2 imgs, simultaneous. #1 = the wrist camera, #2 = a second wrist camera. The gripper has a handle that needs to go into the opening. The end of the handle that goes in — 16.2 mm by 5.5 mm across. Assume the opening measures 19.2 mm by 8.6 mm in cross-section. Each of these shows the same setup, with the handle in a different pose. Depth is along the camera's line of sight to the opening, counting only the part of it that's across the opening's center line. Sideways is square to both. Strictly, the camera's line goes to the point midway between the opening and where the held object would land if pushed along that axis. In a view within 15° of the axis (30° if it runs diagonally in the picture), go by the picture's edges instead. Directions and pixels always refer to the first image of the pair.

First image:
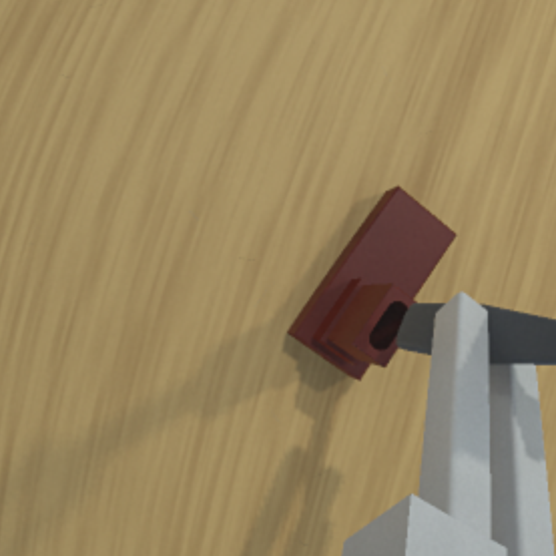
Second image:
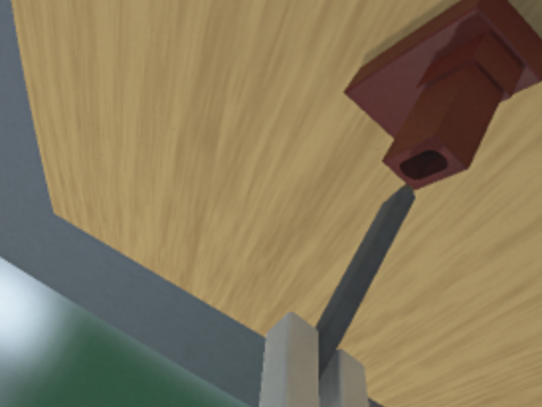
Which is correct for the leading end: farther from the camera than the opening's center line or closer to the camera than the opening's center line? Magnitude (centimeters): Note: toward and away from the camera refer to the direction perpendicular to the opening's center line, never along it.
0.16 cm farther
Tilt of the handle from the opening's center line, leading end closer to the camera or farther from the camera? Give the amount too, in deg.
0°
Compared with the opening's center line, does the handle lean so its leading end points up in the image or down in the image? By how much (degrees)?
0°
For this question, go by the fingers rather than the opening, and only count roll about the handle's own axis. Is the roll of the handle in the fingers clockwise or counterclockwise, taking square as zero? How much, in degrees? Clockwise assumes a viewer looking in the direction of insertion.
12° counterclockwise
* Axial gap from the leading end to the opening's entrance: 1.20 cm

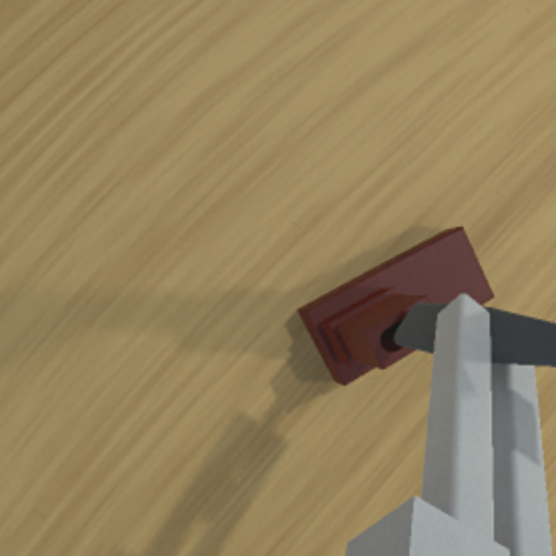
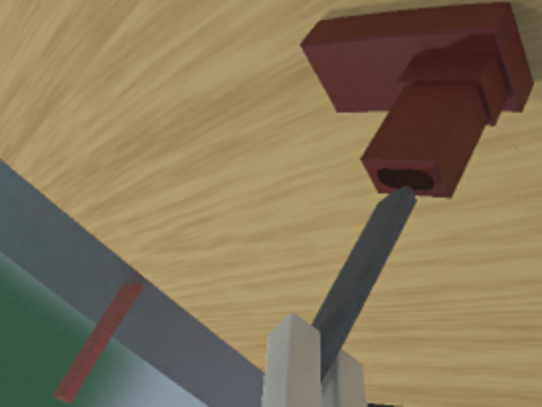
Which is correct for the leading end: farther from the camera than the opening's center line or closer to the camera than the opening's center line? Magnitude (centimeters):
0.10 cm closer
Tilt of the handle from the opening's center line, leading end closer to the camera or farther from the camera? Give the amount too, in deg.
0°
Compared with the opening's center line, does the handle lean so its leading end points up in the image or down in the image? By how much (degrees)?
0°
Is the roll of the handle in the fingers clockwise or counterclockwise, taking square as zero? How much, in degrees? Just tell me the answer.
0°
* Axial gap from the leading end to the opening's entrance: 0.31 cm

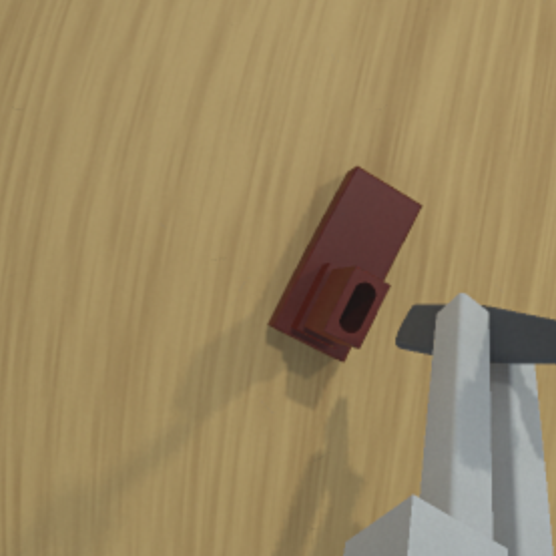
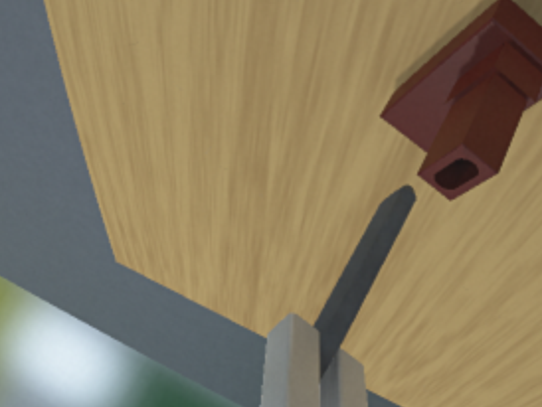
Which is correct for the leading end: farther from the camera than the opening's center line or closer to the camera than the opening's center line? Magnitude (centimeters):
1.20 cm farther
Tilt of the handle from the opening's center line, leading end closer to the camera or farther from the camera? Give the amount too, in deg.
1° closer
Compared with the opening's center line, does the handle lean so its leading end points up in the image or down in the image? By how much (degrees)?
0°
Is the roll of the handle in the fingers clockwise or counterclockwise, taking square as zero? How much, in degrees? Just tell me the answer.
7° counterclockwise
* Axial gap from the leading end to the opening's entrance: 1.84 cm

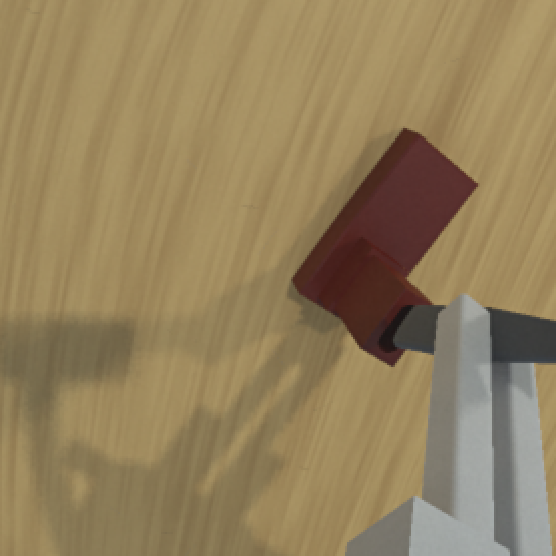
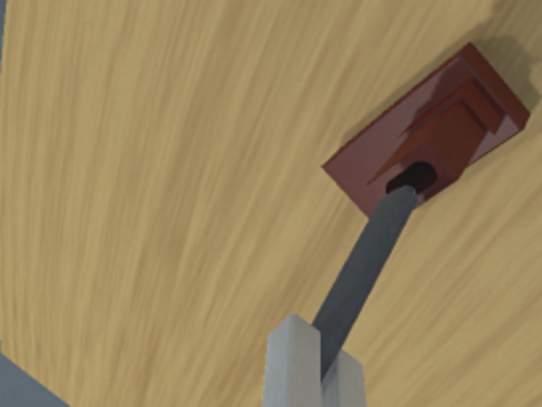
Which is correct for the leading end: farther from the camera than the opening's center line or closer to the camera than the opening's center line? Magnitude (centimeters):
0.10 cm closer
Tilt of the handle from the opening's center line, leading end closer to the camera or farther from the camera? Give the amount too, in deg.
16° farther
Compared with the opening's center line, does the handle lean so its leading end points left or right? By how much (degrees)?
14° left
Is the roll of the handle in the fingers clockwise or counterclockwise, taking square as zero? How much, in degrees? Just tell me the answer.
0°
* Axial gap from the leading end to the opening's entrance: 0.28 cm
